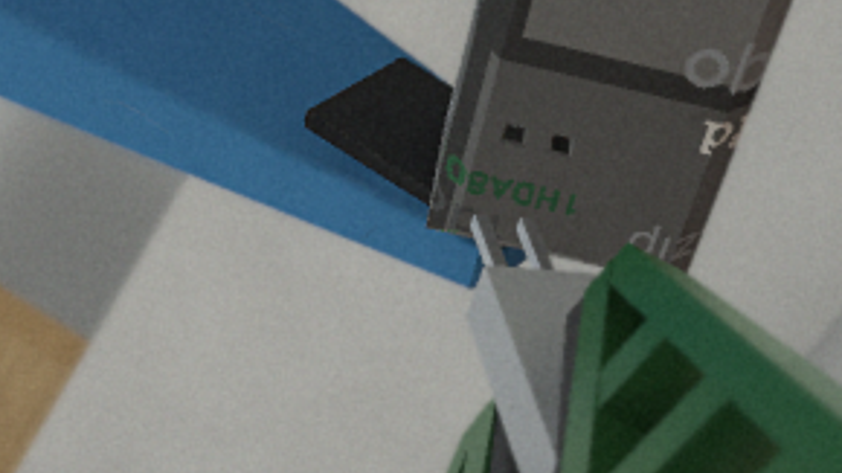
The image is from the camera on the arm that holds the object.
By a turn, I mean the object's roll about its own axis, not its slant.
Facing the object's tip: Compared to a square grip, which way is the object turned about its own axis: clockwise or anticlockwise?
clockwise
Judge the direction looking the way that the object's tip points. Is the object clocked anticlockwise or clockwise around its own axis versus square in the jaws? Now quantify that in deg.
anticlockwise, 13°
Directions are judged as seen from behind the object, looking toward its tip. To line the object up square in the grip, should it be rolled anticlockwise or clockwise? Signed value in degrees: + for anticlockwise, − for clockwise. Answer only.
-13
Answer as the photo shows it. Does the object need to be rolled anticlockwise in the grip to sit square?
no
